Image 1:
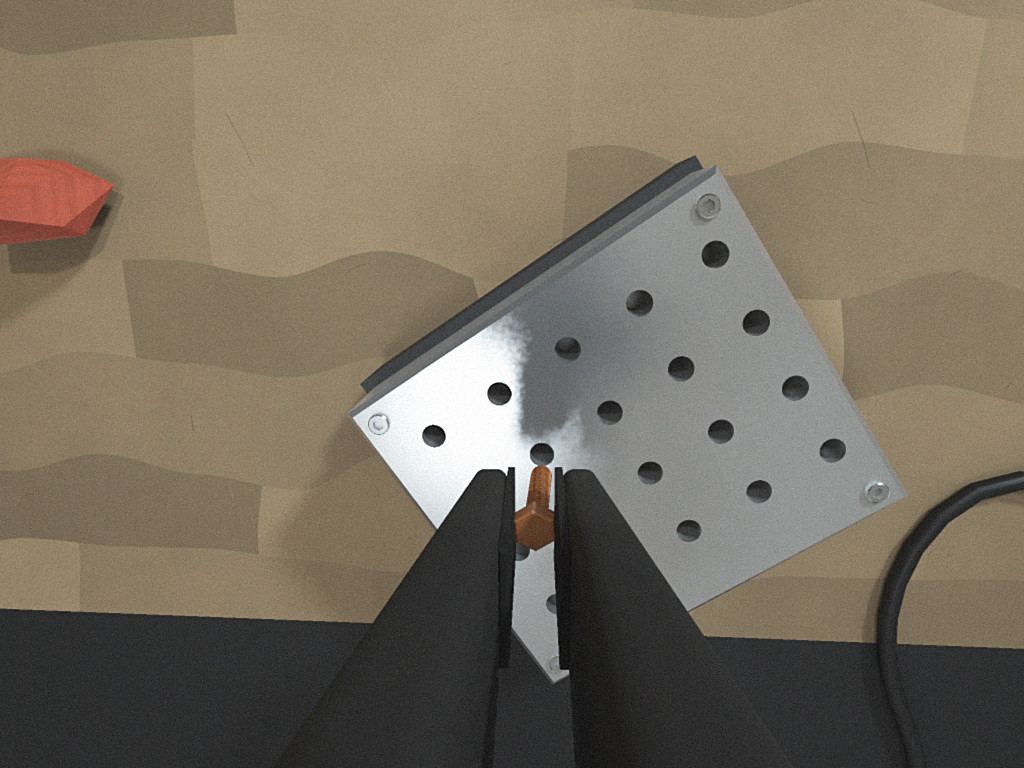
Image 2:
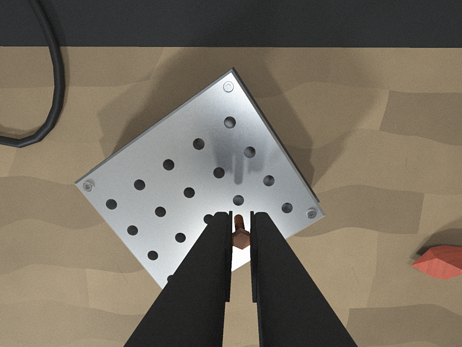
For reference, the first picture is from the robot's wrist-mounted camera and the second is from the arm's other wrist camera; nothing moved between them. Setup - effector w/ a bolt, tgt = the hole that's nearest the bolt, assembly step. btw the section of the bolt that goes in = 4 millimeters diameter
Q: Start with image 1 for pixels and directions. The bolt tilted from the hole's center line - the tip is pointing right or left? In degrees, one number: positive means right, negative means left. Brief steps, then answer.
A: Tip at (541, 474)
20 mm back along its center line: (534, 526)
If it were straight, that would be at (539, 523)
The difference has a component of 4.5 px left
At about 6.33 px/mm, that's 4.5 / 6.33 = 0.7 mm
Its tail end leans asin(0.7 / 20) = 2° that way, so its tip points right
Answer: 2
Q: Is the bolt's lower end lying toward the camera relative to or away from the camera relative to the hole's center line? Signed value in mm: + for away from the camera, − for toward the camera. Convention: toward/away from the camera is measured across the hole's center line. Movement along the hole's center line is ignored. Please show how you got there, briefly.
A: Image 1: tip at (541, 474), hole at (541, 454)
Image 2: tip at (238, 218), hole at (238, 200)
Let g be the gap along the axis, d the offset away from image 1's camera, and s the offset to the right in image 1
s ≈ 0.1 mm
In image 1 it looks 3.7 mm out along the axis: 0.36 g + 0.93 d = 3.7
In image 2 it looks 7.5 mm out along the axis: 0.31 g - 0.95 d - 0.07 s = 7.5
Solving: g = 16.7 mm, d = -2.5 mm
Answer: -2.5
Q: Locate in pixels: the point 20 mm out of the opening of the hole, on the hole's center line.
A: (540, 493)
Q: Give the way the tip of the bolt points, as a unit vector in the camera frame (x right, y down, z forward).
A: [0.09, -0.27, 0.96]
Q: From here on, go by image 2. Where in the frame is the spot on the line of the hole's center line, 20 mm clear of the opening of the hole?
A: (239, 215)
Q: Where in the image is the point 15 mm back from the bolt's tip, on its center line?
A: (240, 233)
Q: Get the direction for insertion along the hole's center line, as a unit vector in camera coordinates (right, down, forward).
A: [0.01, -0.22, 0.97]
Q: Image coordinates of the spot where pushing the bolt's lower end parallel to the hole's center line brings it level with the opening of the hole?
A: (238, 205)
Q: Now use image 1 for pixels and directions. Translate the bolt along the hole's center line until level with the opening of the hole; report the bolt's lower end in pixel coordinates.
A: (542, 443)
